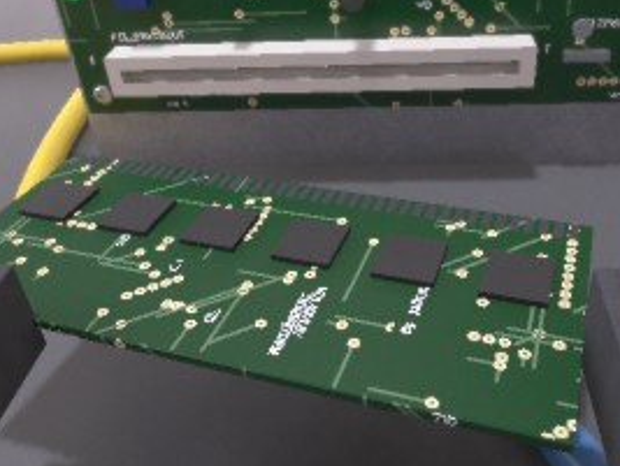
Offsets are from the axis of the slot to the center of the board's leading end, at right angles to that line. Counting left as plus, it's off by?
-2.8 mm
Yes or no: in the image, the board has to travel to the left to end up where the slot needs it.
Yes
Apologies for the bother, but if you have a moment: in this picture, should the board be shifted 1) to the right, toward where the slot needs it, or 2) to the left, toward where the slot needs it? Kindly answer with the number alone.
2
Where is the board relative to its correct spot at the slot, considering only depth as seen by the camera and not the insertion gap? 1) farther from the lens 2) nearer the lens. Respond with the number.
2
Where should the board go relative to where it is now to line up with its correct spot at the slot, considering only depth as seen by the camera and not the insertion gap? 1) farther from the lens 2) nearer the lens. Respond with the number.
1
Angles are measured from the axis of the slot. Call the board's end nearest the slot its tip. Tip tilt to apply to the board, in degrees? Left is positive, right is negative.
+15°
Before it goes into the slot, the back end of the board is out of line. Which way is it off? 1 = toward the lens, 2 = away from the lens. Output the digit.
2
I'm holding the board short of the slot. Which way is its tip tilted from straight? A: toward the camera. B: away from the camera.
A
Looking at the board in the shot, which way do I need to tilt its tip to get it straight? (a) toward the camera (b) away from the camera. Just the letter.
b
